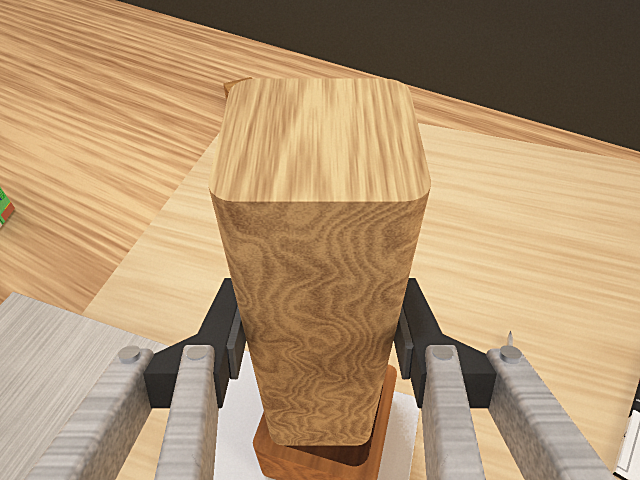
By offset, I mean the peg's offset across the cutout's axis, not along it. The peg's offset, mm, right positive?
-4 mm
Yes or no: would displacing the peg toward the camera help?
Yes
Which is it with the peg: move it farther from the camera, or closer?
Move it closer to the camera, 1 mm.
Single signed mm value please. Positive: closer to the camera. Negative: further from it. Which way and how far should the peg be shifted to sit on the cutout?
1
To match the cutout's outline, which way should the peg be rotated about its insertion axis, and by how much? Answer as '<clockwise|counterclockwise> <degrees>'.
clockwise 16
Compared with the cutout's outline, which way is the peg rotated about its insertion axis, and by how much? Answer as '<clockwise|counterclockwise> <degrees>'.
counterclockwise 16
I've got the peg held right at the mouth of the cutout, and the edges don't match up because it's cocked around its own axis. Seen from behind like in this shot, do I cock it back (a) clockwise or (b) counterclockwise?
a
